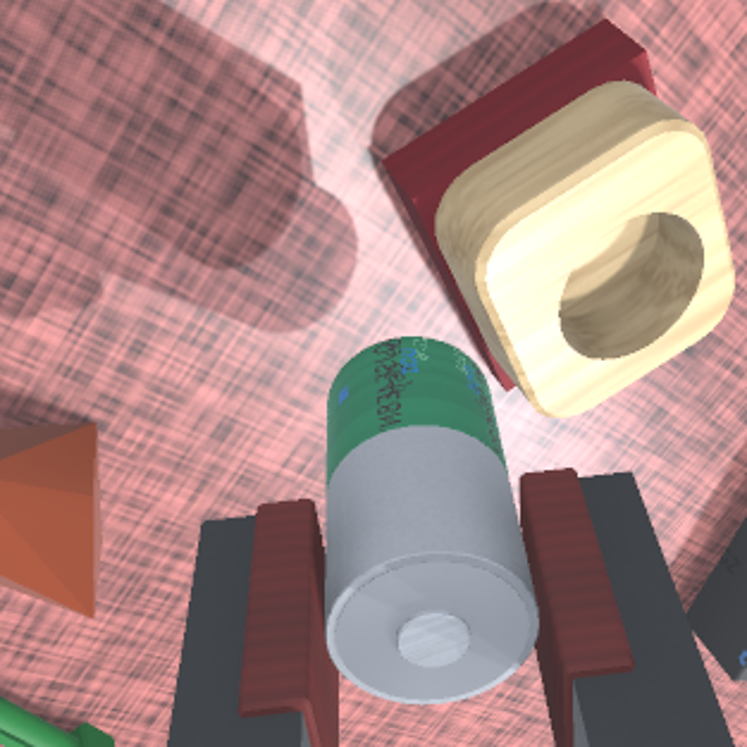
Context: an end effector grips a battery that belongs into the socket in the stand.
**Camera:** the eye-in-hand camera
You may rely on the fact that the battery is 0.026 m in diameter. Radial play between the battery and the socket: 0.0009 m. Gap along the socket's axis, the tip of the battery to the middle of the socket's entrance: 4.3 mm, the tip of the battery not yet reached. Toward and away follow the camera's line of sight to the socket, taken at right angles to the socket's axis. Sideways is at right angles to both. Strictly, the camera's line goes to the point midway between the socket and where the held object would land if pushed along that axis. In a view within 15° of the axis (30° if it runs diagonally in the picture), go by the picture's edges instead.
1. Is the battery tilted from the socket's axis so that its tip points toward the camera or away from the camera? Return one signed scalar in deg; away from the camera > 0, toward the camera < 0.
16

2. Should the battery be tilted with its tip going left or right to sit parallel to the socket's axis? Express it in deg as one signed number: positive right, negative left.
-12

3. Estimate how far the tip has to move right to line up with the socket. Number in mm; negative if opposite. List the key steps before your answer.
Tip at (409, 407), socket at (632, 289)
Gap along the axis ≈ 4.3 mm
Pushed straight in, it lands at (399, 391)
Its miss has a component of 244.7 px left
Scale that way ≈ 6.17 px/mm
Offset = 244.7 / 6.17 = 39.7 mm
=> 39.7
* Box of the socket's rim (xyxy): [559, 212, 704, 359]
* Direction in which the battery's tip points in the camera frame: [-0.08, -0.61, 0.79]
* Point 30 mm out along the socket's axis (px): (738, 392)
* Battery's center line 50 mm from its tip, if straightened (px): (560, 637)
